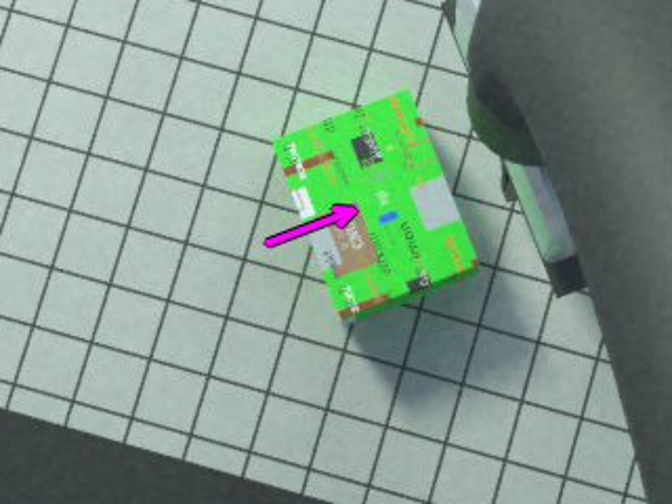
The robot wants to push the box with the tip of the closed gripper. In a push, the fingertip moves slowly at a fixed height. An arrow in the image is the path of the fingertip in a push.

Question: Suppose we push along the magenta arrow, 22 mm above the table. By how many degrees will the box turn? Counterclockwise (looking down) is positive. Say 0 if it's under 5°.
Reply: 0
